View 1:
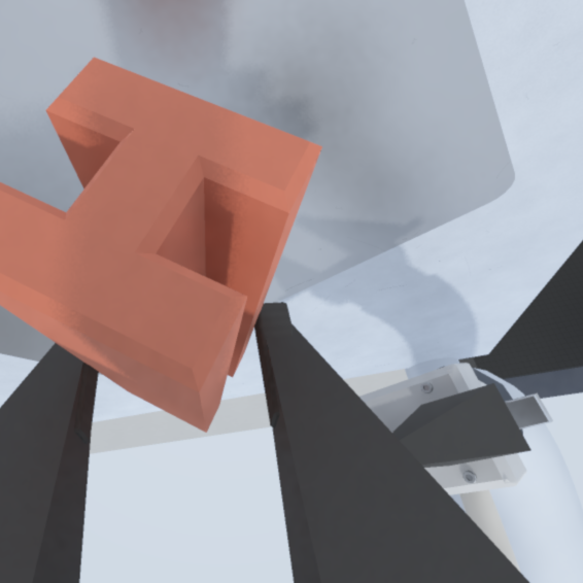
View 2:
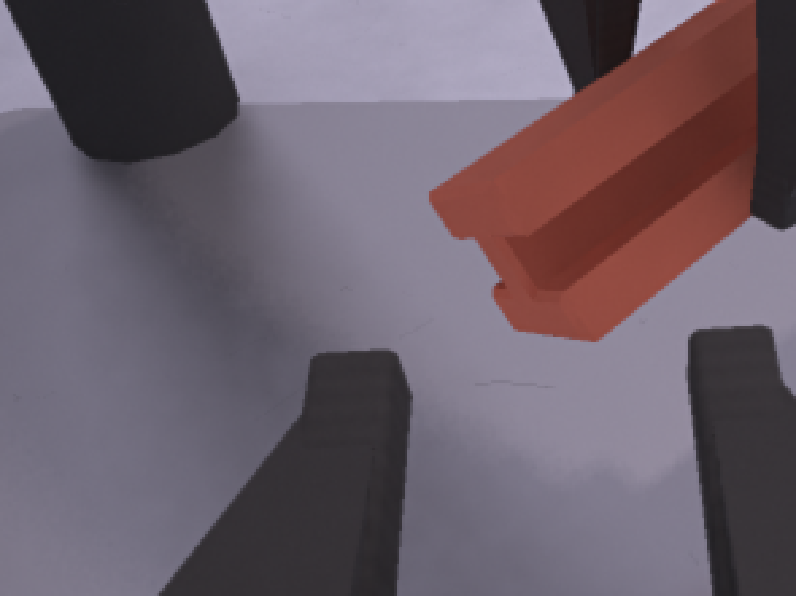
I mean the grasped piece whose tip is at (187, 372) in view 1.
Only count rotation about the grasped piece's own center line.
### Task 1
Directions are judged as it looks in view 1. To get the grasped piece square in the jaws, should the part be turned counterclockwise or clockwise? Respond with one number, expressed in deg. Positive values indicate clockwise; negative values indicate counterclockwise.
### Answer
-31
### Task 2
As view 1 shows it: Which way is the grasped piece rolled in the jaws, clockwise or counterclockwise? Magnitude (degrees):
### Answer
clockwise, 31°
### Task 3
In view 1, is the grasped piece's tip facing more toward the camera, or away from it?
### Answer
away
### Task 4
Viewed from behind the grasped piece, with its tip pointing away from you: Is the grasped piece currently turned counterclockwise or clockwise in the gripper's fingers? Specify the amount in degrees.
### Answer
clockwise, 31°
